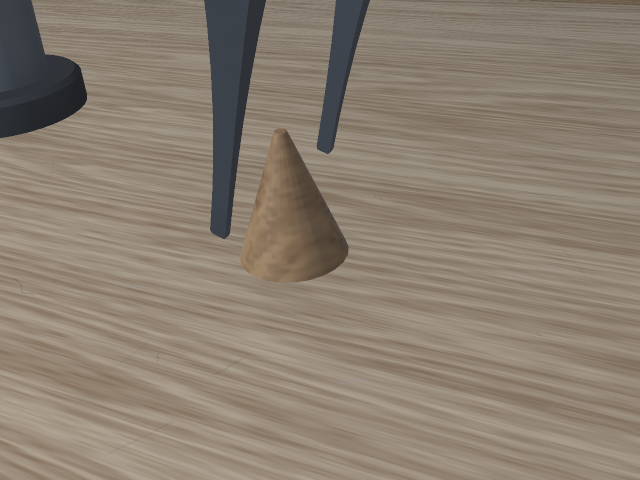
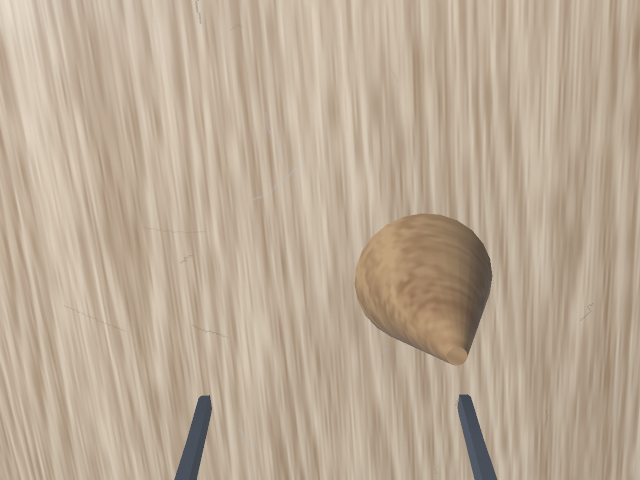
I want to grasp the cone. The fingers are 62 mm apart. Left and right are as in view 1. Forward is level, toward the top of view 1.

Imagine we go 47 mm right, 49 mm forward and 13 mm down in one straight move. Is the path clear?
Yes
